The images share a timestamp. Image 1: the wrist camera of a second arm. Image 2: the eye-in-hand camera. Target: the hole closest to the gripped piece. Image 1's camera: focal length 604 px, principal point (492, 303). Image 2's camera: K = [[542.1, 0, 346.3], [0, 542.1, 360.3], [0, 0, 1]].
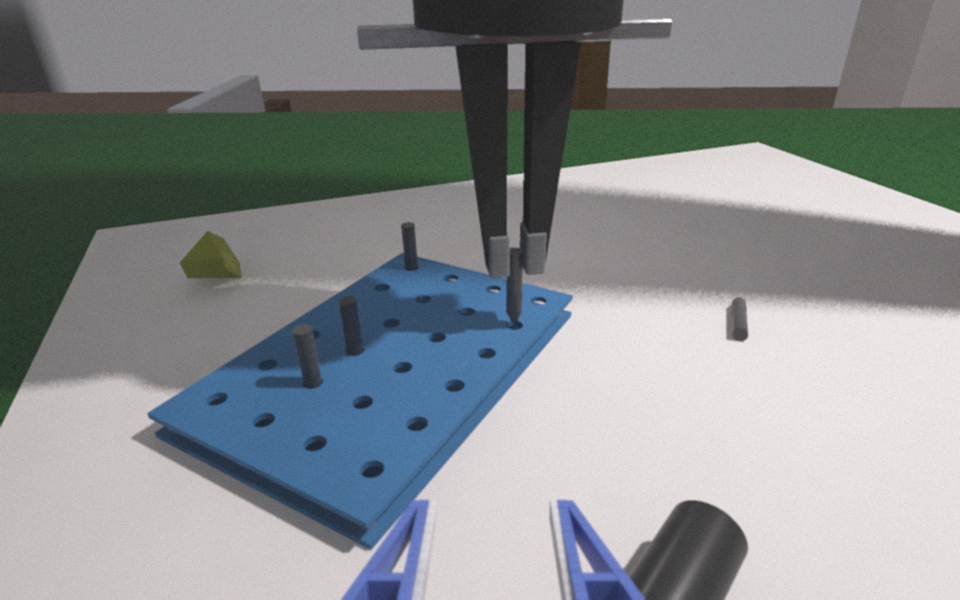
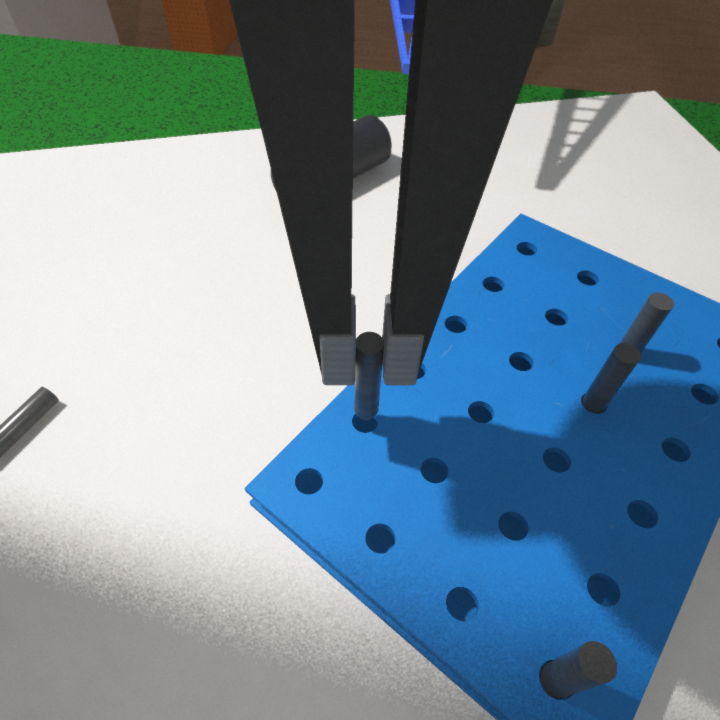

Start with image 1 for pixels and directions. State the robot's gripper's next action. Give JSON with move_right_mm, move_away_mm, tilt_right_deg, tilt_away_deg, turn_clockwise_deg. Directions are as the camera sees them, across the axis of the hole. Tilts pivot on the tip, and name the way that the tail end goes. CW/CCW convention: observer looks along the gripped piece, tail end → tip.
{"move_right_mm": 0.1, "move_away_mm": 0.1, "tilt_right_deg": 0, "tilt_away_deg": 0, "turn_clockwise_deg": 0}

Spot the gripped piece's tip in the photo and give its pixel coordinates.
(514, 320)

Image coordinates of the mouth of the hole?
(514, 325)

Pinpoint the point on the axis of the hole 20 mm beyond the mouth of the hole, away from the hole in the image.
(514, 285)

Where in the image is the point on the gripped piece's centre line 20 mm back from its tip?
(514, 279)

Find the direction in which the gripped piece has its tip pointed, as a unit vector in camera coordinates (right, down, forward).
[0.01, 0.86, 0.51]

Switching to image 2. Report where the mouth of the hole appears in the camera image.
(365, 421)

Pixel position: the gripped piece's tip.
(365, 416)

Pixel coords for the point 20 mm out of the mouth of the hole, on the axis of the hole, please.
(367, 382)

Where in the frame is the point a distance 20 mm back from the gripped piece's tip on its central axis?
(368, 375)

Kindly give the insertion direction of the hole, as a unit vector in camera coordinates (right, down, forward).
[0.00, 0.60, 0.80]

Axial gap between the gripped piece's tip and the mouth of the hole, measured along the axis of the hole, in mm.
2.7 mm

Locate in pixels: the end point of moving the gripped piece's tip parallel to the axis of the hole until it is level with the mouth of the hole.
(365, 421)

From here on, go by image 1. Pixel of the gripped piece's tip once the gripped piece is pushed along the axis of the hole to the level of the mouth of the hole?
(514, 325)

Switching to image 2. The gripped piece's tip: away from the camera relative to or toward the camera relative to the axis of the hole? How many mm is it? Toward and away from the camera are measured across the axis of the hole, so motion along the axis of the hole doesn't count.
away, 0.1 mm

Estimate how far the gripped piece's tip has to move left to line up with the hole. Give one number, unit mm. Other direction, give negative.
0.2

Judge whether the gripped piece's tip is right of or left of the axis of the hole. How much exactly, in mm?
right, 0.2 mm
